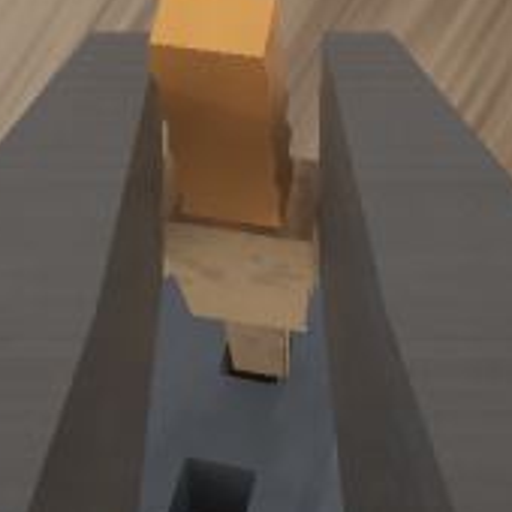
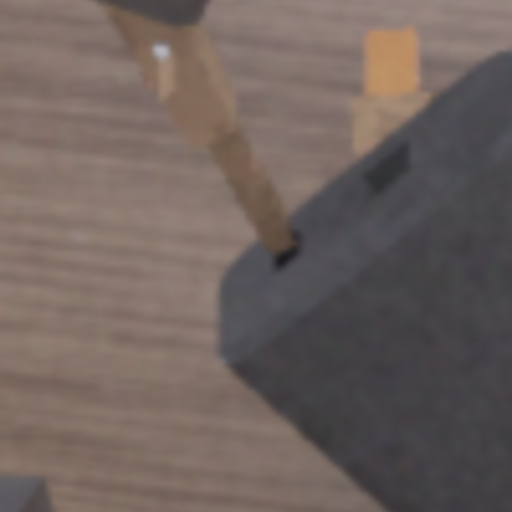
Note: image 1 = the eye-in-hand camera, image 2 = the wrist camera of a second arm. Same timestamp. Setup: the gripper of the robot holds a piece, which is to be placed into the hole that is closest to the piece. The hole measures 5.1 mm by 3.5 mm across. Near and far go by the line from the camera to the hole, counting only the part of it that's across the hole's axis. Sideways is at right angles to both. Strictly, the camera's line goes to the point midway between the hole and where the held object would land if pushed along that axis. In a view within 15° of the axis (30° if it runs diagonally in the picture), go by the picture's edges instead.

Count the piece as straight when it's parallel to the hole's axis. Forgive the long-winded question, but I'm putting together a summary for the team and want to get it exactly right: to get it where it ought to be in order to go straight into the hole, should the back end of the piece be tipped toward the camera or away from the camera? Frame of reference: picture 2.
Away
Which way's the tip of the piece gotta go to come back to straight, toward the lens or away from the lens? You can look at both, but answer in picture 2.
Toward
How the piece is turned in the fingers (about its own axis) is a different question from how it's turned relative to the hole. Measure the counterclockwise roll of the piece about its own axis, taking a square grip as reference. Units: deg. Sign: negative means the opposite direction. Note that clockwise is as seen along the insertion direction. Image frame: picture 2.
-11
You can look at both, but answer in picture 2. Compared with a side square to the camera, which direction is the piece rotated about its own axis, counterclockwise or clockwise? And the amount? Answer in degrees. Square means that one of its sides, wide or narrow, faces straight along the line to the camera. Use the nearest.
Can't tell exactly from this view: probably between 25° clockwise and 28° counterclockwise. I'd look again from closer, or from another side.
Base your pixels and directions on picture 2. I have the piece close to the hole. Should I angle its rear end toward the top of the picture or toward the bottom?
Bottom
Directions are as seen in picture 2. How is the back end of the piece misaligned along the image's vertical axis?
Tilted up
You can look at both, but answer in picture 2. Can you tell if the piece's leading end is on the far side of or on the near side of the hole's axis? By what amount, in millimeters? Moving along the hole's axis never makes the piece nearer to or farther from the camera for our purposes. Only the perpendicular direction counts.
Far side, 1 mm
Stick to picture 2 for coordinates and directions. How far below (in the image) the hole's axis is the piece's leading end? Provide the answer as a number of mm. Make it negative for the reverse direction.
0
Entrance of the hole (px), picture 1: (251, 363)
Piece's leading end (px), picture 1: (263, 362)
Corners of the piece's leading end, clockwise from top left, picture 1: (248, 348), (283, 354), (279, 376), (244, 370)
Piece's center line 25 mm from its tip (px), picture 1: (246, 241)
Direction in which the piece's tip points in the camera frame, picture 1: [0.06, 0.51, 0.86]
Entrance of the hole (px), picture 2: (286, 251)
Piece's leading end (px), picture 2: (283, 243)
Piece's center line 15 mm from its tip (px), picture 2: (215, 121)
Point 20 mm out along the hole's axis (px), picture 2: (146, 117)
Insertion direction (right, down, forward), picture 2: [0.62, 0.59, 0.51]
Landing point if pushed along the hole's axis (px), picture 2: (286, 246)
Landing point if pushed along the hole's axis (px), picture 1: (263, 365)
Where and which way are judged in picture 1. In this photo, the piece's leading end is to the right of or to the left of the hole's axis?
Right
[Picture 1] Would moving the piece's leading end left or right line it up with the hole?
Left
